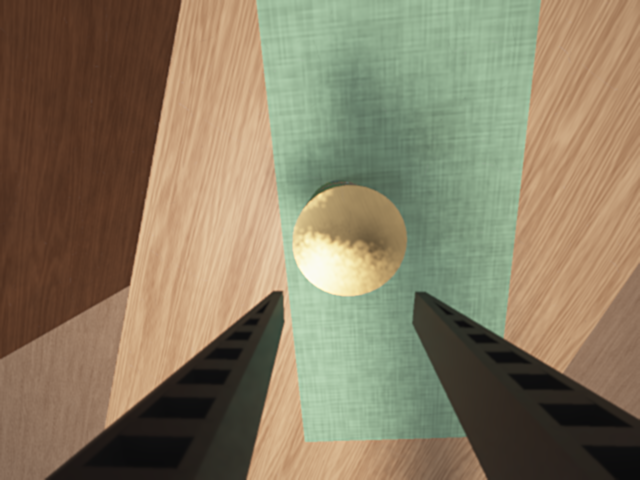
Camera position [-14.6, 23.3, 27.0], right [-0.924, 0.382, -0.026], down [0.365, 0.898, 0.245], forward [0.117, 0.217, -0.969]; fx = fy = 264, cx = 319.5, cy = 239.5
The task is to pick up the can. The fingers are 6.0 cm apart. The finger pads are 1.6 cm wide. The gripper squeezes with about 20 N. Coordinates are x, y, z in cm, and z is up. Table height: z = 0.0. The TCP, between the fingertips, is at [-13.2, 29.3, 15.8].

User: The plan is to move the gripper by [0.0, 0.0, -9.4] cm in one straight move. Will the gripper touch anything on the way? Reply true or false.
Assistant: true

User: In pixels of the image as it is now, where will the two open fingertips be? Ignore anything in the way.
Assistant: [302, 249] and [376, 250]

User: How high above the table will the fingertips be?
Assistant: 6.4 cm

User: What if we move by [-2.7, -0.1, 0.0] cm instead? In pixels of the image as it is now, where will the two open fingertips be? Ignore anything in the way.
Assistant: [336, 284] and [470, 285]

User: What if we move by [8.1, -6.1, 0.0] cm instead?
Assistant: [67, 253] and [197, 253]

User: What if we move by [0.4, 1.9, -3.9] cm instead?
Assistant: [301, 304] and [397, 304]

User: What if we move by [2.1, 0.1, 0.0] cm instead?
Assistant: [245, 323] and [371, 324]

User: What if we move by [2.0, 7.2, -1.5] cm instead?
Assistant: [308, 408] and [410, 410]

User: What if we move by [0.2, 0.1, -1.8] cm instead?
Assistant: [286, 293] and [398, 294]

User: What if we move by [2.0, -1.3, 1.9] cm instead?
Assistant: [217, 320] and [369, 322]

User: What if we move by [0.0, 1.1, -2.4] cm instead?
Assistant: [299, 302] and [405, 303]
